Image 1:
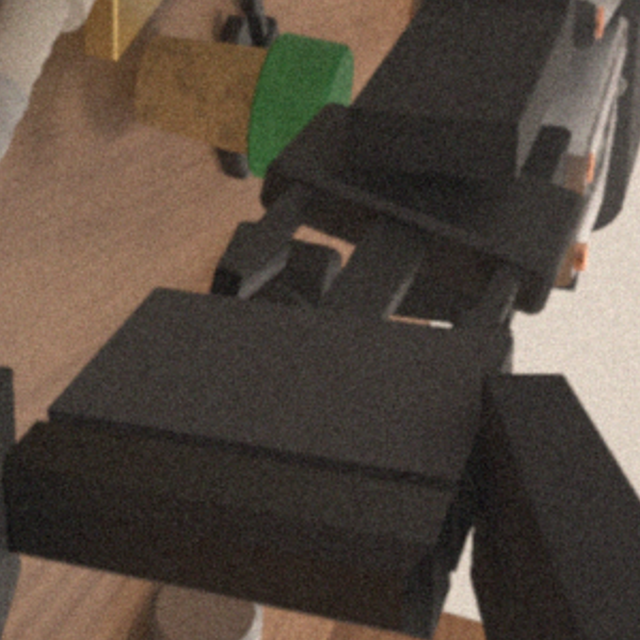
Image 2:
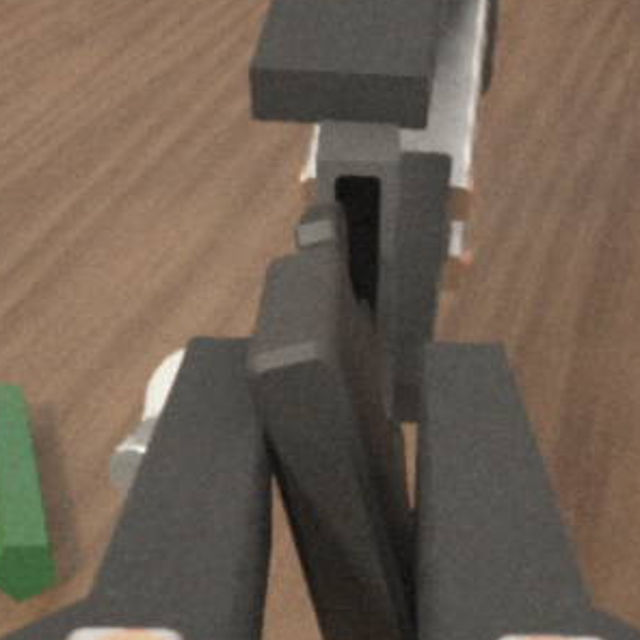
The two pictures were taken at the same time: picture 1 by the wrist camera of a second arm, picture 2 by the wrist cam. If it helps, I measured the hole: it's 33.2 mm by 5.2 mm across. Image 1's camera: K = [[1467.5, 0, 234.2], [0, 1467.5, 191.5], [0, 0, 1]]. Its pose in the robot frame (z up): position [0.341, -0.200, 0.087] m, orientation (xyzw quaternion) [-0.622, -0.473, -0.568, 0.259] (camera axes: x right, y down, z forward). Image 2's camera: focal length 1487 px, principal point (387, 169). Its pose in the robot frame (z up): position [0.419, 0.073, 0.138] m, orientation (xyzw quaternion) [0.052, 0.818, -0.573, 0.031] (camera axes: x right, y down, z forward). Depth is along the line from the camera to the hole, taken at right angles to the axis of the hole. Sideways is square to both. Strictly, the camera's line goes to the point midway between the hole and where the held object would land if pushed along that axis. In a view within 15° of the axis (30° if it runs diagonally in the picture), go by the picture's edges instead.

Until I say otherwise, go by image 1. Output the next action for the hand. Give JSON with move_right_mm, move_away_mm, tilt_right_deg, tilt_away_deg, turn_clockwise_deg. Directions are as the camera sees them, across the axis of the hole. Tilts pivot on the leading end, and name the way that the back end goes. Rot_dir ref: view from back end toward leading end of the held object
{"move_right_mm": -0.1, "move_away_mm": 0.1, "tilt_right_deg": -1, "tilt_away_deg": 0, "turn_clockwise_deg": 16}
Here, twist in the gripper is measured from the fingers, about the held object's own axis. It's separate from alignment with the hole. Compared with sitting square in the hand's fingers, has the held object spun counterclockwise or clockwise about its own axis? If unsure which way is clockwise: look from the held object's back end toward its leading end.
counterclockwise
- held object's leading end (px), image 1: (338, 334)
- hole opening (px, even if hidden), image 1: (329, 348)
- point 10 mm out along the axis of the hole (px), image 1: (355, 304)
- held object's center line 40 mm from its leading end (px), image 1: (433, 190)
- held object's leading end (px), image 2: (355, 328)
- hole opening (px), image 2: (354, 318)
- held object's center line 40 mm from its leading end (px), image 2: (347, 511)
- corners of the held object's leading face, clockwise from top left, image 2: (301, 209), (340, 199), (405, 442), (368, 451)
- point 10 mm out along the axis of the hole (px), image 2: (353, 356)
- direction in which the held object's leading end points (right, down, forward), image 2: [0.00, -0.28, 0.96]
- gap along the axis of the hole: 3.1 mm
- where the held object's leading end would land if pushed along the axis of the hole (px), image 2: (355, 317)
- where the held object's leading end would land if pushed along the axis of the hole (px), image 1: (330, 348)
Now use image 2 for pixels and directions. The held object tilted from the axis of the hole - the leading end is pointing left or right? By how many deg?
right, 1°
